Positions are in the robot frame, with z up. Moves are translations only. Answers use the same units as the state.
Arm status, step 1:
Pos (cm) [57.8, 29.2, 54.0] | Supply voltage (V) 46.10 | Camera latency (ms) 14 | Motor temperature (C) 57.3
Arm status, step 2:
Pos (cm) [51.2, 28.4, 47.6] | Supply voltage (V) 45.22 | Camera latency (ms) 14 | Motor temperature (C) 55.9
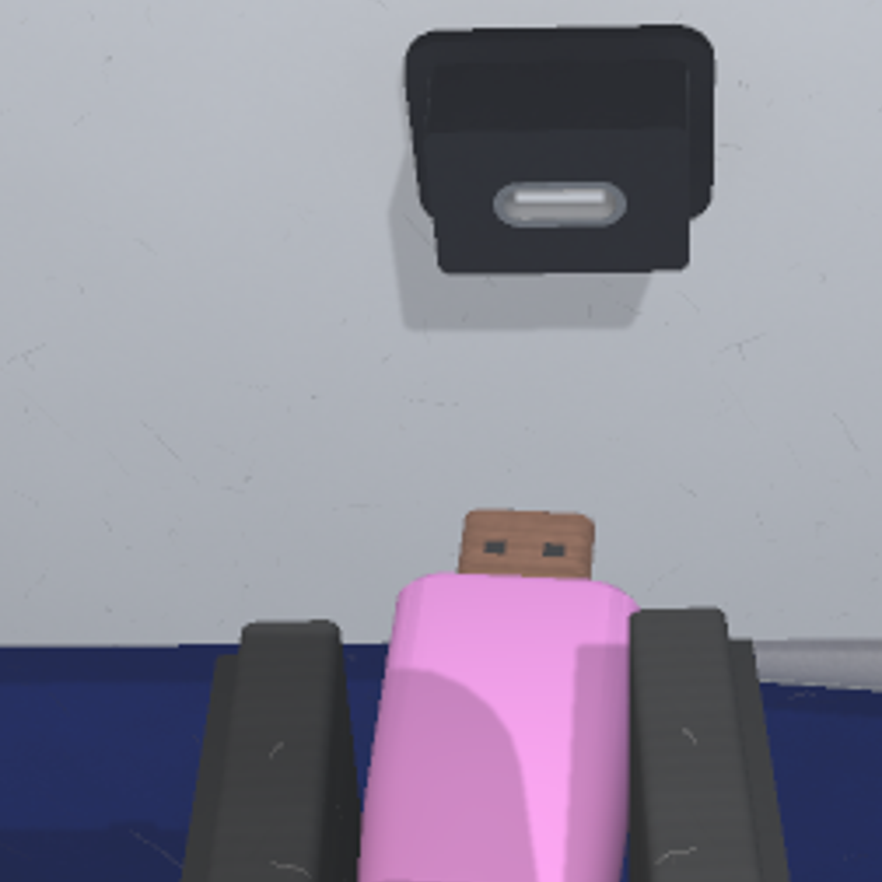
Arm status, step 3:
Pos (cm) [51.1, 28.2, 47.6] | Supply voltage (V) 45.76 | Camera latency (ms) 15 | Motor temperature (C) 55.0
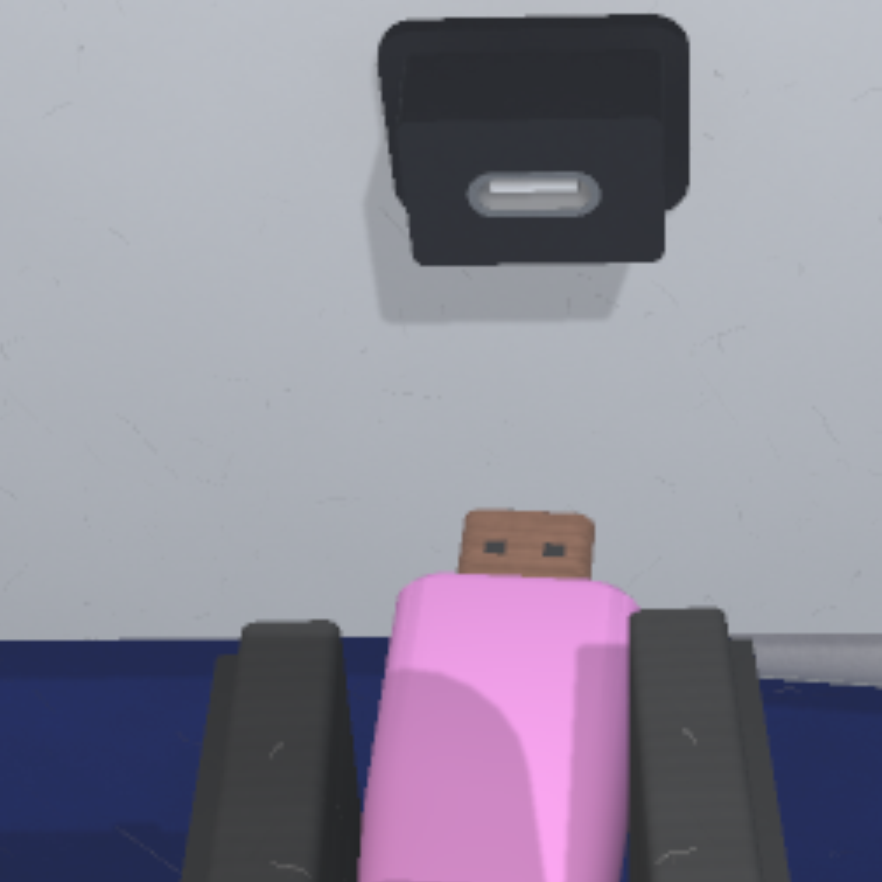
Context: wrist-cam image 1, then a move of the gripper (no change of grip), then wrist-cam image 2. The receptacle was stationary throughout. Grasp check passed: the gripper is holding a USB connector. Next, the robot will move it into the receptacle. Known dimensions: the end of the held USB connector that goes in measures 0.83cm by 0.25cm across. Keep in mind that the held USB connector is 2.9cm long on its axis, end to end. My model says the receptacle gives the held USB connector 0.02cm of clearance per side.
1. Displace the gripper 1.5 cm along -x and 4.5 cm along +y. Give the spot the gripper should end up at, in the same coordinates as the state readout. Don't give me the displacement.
[49.6, 32.7, 47.6]
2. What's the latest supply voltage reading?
45.76 V
